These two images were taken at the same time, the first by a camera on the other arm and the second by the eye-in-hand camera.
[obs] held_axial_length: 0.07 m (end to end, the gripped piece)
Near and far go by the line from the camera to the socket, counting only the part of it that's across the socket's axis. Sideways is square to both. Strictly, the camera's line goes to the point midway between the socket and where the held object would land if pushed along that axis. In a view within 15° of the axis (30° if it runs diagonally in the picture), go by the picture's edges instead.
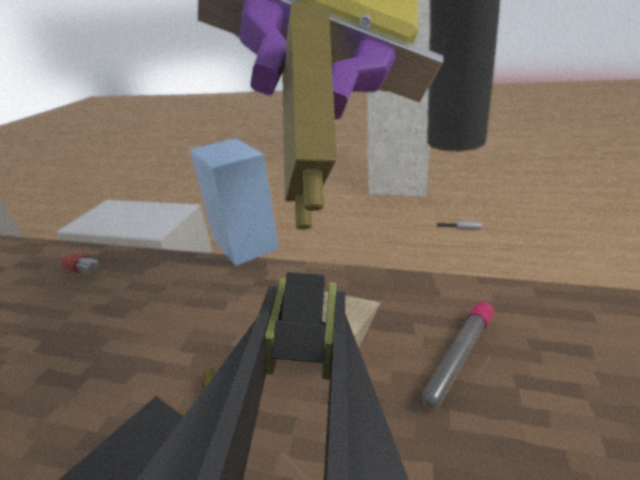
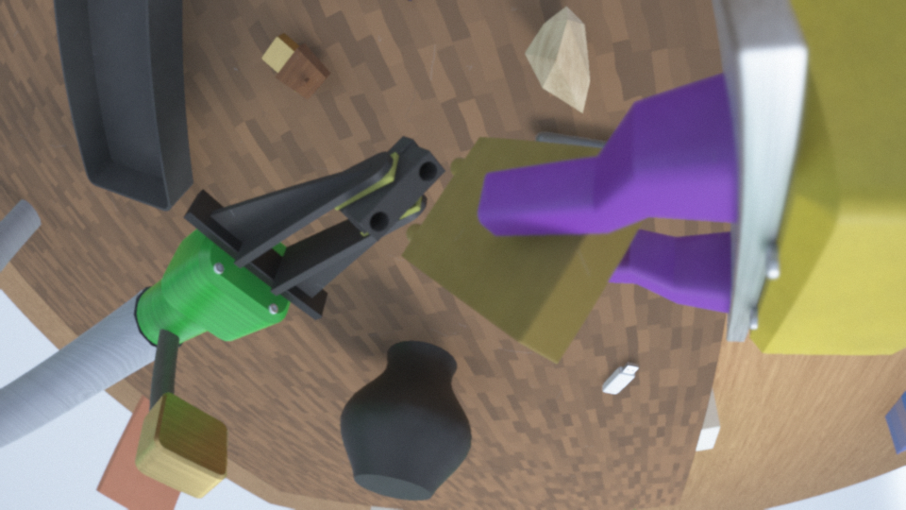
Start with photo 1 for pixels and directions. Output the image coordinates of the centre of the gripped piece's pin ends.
(308, 219)
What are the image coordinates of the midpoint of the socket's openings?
(308, 278)
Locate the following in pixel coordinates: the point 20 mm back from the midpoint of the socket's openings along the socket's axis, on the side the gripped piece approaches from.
(313, 219)
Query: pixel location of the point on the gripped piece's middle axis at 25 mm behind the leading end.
(306, 152)
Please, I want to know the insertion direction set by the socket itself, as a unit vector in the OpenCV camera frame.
[-0.09, 0.98, -0.17]
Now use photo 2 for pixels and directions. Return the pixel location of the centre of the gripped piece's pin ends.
(436, 199)
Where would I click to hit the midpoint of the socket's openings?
(403, 196)
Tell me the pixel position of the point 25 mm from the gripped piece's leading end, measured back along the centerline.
(477, 214)
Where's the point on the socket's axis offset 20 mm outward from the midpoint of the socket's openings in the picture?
(430, 212)
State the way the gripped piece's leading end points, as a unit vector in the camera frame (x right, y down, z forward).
[-0.46, -0.26, 0.85]
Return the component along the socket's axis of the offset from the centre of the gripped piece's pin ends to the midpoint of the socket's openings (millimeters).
20.8 mm
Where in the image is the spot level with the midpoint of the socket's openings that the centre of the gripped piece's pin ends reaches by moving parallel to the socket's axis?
(408, 184)
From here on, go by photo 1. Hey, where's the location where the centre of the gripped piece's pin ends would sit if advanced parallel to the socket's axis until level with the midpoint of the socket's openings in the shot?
(302, 278)
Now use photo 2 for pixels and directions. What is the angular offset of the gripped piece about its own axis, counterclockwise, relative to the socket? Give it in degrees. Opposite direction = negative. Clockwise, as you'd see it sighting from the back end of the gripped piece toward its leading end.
11
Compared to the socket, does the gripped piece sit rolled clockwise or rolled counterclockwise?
Counterclockwise
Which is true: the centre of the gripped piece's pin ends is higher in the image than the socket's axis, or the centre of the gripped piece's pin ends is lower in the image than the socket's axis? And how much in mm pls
Higher, 4.5 mm
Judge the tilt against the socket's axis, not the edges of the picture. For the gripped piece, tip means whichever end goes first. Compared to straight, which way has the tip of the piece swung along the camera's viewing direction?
Away from the camera
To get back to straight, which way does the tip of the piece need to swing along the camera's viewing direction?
Toward the camera
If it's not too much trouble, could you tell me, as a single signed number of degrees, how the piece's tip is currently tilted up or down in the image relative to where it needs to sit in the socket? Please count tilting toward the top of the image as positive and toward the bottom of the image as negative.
-4°
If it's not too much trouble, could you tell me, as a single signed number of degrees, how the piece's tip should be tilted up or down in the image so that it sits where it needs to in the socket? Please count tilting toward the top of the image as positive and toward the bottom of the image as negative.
+4°
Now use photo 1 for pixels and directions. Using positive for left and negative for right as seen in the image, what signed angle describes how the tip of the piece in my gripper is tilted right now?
-7°
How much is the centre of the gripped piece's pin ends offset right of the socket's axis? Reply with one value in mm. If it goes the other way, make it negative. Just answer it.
-1.8
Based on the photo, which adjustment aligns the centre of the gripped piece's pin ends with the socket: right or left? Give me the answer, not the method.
Right
